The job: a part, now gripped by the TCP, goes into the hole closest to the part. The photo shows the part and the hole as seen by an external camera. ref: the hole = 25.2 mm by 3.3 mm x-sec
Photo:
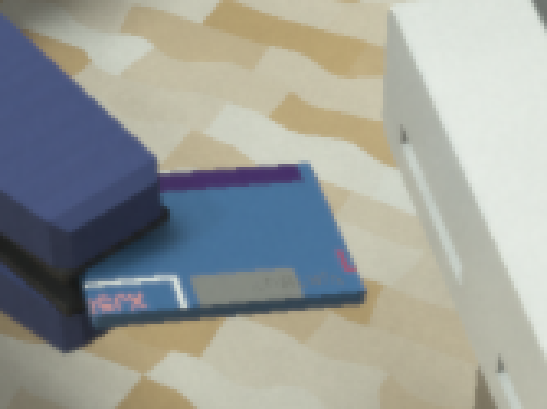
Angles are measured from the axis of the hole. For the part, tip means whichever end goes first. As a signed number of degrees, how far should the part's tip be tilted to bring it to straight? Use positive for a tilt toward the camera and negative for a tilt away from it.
+6°
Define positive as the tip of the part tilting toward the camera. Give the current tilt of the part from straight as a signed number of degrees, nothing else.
-6
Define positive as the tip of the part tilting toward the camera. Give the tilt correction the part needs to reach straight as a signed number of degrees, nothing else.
6
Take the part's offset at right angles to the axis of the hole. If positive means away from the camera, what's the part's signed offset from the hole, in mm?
-3.4 mm
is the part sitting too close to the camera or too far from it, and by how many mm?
too close to the camera, 3.4 mm
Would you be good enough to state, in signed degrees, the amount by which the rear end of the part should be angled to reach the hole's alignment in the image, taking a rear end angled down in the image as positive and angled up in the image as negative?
+5°
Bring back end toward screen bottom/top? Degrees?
Toward screen bottom, 5°
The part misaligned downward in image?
Yes
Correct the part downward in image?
No
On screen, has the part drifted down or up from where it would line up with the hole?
Down
